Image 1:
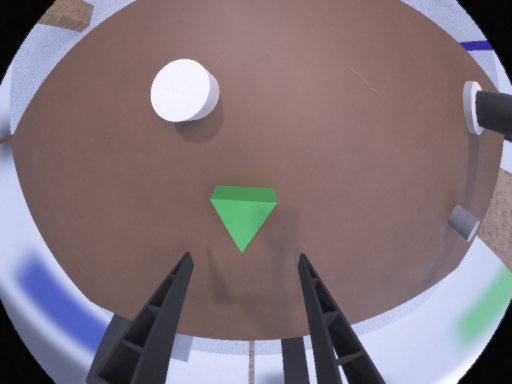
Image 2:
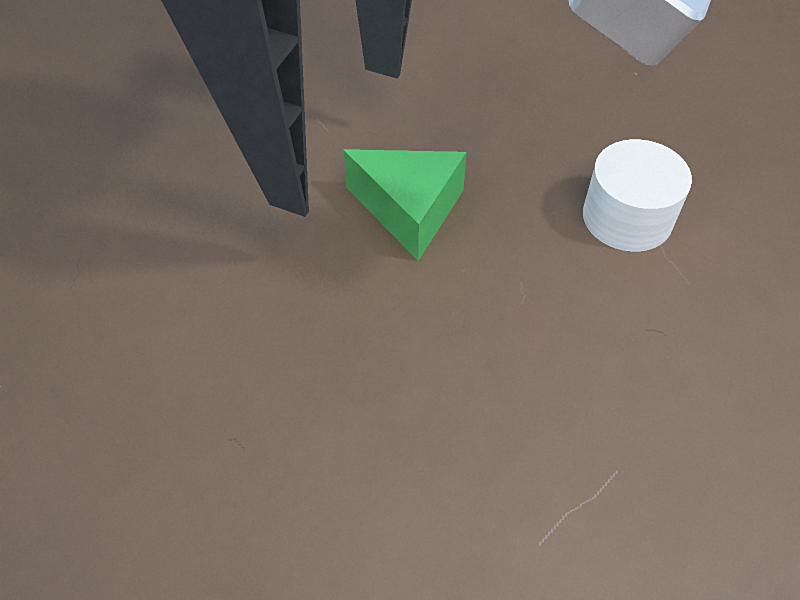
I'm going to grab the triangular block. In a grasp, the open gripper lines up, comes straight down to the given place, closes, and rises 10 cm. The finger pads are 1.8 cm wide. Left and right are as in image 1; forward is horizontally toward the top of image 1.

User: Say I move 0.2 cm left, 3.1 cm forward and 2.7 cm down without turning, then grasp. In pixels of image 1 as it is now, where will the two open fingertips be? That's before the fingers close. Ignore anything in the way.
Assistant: (191, 213) and (295, 214)

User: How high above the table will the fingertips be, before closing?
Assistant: 1.2 cm

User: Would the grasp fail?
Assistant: No
